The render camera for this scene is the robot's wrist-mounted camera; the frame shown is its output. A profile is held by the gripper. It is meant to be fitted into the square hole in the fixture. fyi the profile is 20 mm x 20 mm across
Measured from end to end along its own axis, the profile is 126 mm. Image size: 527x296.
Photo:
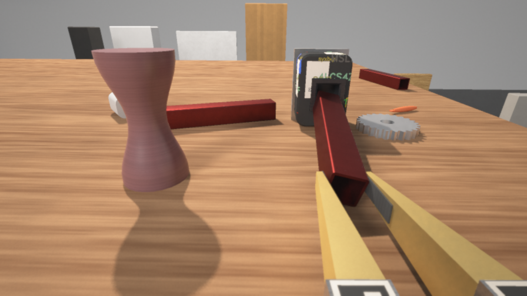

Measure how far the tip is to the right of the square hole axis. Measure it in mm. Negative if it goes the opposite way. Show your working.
Tip at (325, 102), square hole at (327, 95)
Gap along the axis ≈ 2.3 mm
Pushed straight in, it lands at (325, 102)
Its miss has a component of 1.9 px to the left
Scale that way ≈ 1.07 px/mm
Offset = 1.9 / 1.07 = 1.8 mm
Answer: -1.8
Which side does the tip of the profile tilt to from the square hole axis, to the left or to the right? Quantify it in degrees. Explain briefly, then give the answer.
Tip at (325, 102)
50 mm back along its center line: (330, 126)
If it were straight, that would be at (337, 118)
The difference has a component of 5.1 px to the left
At about 1.3 px/mm, that's 5.1 / 1.3 = 3.9 mm
Its back end leans asin(3.9 / 50) = 4° that way, so its tip points to the right
Answer: right, 4 deg
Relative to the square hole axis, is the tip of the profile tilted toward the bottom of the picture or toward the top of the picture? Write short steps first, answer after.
Tip at (325, 102)
50 mm back along its center line: (330, 126)
If it were straight, that would be at (337, 118)
The difference has a component of 8.4 px toward the bottom of the picture
At about 1.24 px/mm, that's 8.4 / 1.24 = 6.8 mm
Its back end leans asin(6.8 / 50) = 8° that way, so its tip points toward the top of the picture
Answer: up
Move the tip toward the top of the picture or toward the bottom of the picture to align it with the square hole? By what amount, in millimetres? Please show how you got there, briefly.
Tip at (325, 102), square hole at (327, 95)
Gap along the axis ≈ 2.3 mm
Pushed straight in, it lands at (325, 102)
Its miss has a component of 6.4 px toward the bottom of the picture
Scale that way ≈ 1.05 px/mm
Offset = 6.4 / 1.05 = 6.1 mm
Answer: up, 6.1 mm
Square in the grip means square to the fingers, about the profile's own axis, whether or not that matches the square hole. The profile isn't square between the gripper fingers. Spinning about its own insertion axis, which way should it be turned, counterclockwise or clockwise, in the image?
counterclockwise
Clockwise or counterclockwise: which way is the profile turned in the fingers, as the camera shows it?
clockwise
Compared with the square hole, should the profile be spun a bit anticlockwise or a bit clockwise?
anticlockwise
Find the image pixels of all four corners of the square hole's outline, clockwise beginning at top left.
(317, 84), (339, 84), (337, 106), (315, 106)
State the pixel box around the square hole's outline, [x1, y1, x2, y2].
[315, 84, 339, 106]
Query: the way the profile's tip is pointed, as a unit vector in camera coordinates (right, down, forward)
[0.12, -0.52, 0.85]
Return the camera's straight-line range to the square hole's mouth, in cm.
26.0 cm
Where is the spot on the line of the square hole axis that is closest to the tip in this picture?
(328, 96)
